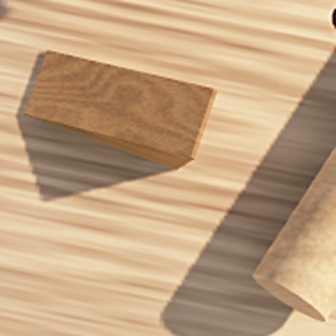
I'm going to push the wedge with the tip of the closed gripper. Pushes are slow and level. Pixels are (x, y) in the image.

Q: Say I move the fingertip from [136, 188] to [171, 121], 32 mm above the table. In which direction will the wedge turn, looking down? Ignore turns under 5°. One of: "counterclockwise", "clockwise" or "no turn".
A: counterclockwise
